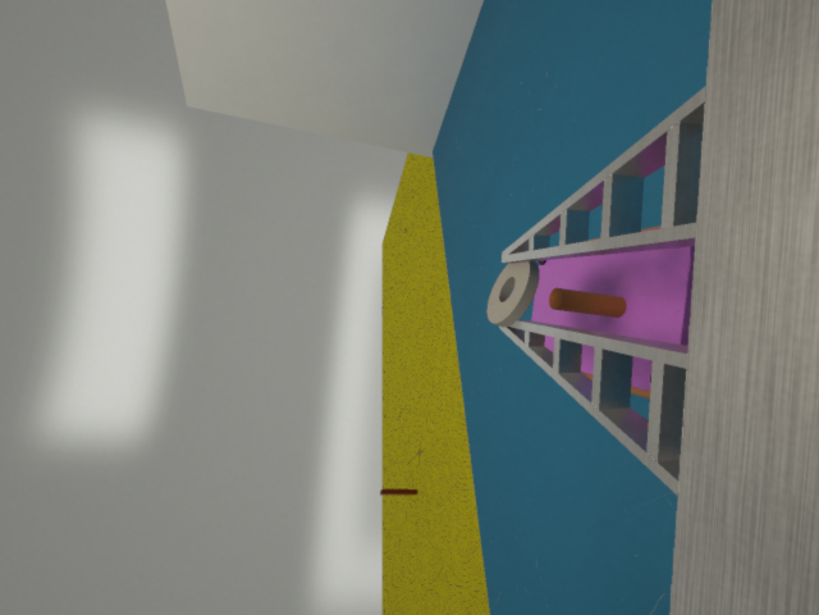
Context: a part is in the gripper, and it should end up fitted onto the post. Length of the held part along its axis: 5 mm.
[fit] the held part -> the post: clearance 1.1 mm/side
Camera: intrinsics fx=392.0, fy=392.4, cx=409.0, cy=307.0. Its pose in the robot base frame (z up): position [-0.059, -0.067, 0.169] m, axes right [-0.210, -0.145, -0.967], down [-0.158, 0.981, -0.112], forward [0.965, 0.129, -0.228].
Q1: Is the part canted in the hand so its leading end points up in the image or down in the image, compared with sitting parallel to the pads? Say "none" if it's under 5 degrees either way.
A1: down

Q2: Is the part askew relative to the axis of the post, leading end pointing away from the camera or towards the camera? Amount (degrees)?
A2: towards, 2 degrees

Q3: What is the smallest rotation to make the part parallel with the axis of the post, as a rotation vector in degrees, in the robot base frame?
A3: [-16, -3, 0]

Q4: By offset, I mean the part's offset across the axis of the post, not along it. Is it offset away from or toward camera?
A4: Away

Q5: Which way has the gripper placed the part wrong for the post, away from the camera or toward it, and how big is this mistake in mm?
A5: Away from the camera, 2.9 mm.

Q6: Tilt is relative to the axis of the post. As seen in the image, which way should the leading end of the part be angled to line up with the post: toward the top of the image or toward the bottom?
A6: top

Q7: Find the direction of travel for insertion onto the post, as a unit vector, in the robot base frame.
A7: [0.00, 0.00, -1.00]

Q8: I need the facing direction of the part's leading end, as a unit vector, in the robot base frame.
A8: [-0.05, 0.27, -0.96]
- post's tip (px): (555, 298)
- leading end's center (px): (516, 294)
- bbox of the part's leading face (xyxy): [496, 260, 540, 327]
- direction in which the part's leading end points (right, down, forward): [0.90, 0.38, 0.20]
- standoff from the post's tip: 15.7 mm
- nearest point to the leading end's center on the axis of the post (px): (520, 294)
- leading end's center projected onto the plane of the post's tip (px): (551, 298)
